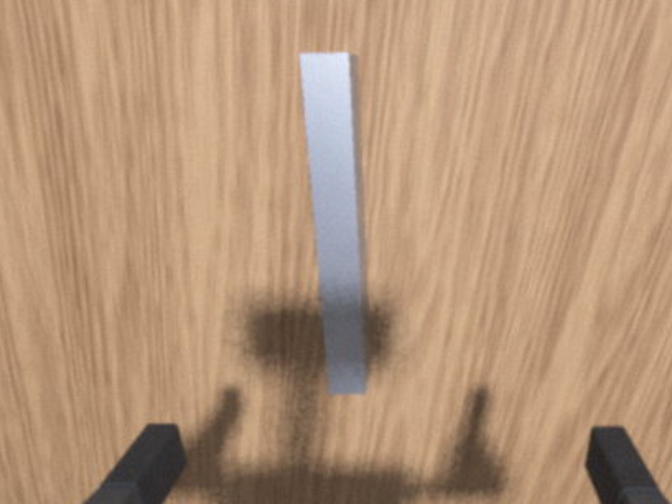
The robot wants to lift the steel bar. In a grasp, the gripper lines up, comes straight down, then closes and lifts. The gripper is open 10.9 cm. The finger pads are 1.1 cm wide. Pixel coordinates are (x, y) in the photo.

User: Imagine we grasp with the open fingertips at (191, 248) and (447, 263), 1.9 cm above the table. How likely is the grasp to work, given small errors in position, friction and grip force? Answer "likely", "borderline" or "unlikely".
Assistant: likely
